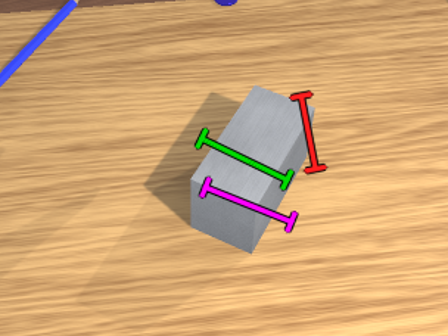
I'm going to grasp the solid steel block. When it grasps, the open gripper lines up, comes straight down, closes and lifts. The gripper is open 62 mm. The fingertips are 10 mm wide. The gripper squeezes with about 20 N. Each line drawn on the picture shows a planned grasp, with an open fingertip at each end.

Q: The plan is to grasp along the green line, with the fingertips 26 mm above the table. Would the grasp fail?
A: No.
